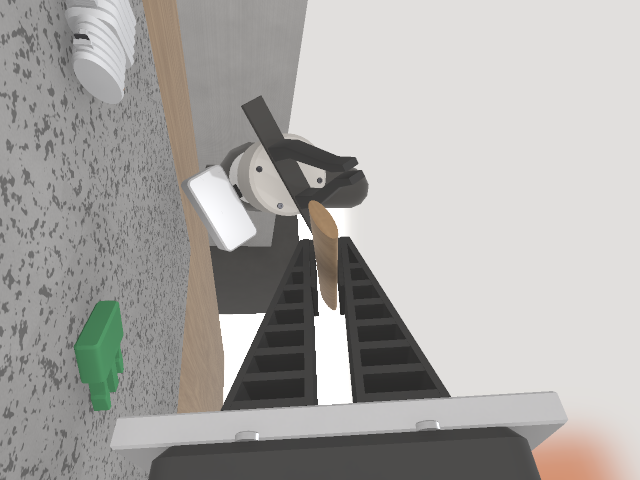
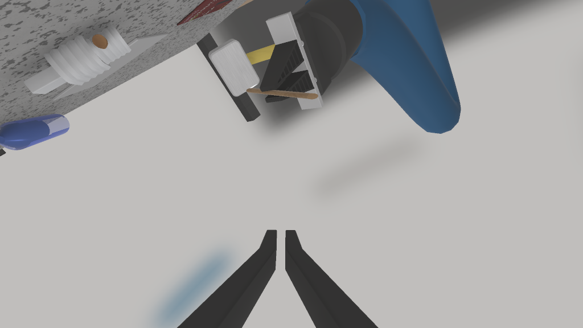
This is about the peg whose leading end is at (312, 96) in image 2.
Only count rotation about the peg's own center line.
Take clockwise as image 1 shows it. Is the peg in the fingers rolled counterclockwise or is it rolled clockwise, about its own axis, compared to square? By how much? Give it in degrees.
counterclockwise, 29°
